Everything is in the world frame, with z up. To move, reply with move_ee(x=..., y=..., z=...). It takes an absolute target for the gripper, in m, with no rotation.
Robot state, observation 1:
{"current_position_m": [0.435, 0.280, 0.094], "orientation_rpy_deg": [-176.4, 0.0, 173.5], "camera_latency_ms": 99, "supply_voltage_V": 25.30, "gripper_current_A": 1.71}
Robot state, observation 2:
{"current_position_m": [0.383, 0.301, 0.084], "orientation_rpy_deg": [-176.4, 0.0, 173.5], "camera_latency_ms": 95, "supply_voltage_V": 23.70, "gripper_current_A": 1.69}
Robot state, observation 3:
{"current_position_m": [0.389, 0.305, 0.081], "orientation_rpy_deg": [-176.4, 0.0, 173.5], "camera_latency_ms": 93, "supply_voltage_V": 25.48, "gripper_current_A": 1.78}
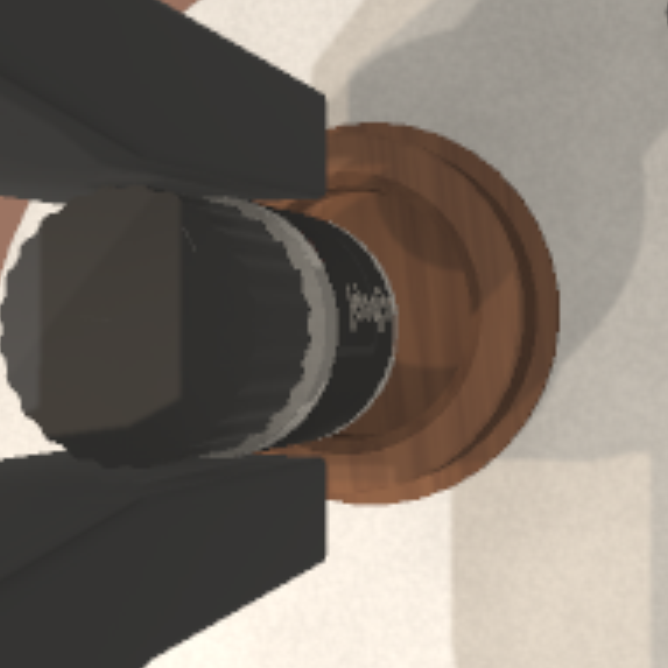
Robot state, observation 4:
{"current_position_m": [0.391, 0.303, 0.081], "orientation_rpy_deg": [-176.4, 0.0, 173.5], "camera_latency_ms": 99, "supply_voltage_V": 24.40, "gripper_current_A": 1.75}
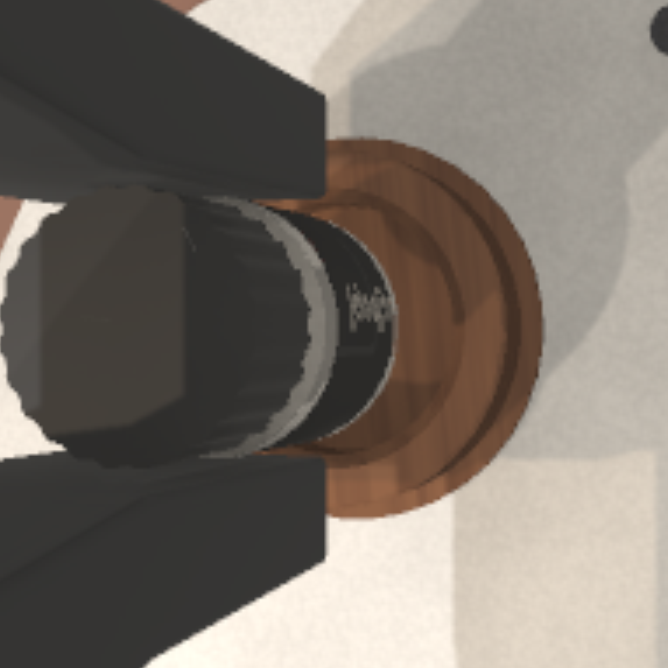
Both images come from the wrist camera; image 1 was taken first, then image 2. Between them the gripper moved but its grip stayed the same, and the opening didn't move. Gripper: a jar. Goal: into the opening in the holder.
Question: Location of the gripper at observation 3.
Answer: [0.389, 0.305, 0.081]

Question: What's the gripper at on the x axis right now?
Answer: 0.391 m
